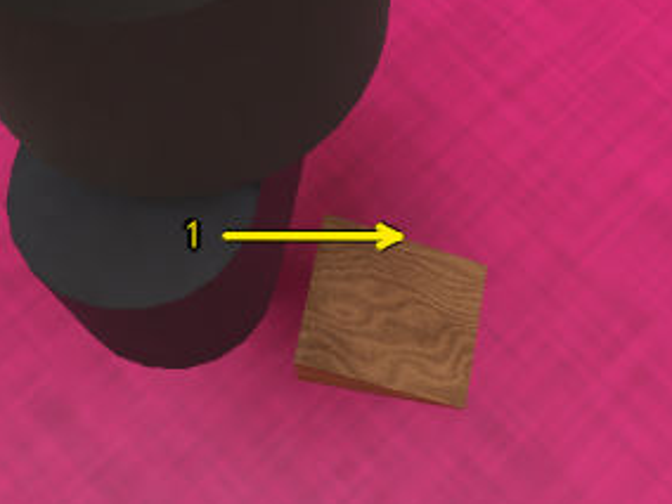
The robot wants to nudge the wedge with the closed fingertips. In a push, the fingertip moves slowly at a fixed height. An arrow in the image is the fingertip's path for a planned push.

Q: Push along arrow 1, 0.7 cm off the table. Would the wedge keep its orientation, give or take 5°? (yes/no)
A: no

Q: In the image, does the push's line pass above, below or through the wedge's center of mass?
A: Above it

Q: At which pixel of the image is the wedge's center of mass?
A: [372, 311]

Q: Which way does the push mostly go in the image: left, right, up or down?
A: right
